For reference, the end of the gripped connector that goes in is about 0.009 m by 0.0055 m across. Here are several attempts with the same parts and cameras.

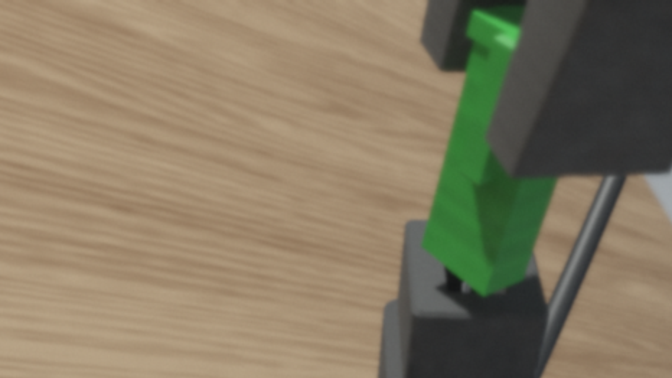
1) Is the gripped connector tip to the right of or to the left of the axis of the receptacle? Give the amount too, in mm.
0 mm
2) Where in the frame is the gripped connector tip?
[470, 265]
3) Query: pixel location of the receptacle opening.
[473, 264]
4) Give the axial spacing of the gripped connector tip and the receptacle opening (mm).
3 mm

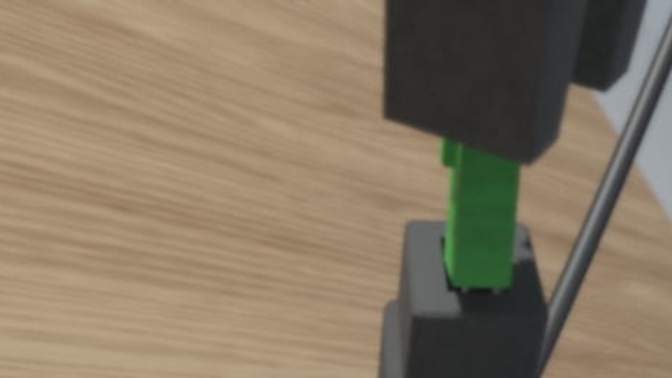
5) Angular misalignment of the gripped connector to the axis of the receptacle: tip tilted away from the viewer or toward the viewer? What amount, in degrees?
toward, 19 degrees
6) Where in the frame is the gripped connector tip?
[475, 274]
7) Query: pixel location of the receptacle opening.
[473, 264]
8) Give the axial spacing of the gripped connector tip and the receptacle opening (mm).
2 mm

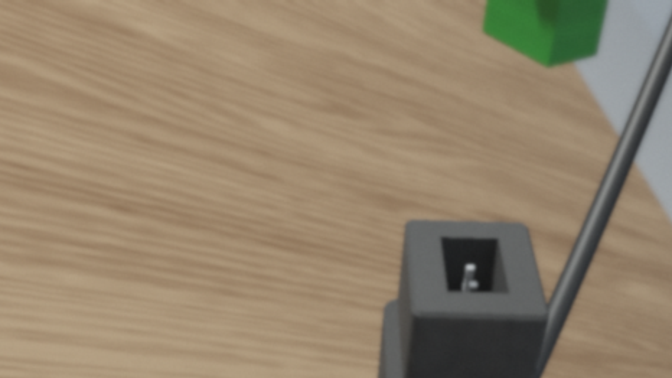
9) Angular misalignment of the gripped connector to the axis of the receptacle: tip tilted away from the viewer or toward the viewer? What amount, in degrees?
toward, 2 degrees
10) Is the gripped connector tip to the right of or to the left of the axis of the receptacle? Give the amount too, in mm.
right, 2 mm
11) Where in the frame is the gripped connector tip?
[537, 46]
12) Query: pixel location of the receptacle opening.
[473, 264]
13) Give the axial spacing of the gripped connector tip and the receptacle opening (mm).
24 mm

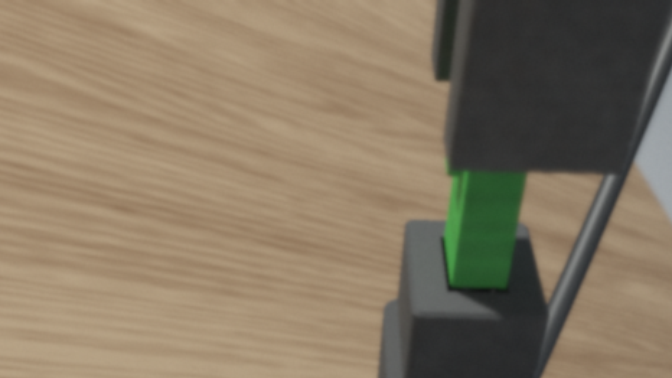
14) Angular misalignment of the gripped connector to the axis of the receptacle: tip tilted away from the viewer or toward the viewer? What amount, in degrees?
0 degrees
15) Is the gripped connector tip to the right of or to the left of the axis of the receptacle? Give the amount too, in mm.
0 mm
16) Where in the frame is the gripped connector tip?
[473, 263]
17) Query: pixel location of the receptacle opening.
[473, 264]
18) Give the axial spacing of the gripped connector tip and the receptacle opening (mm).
0 mm
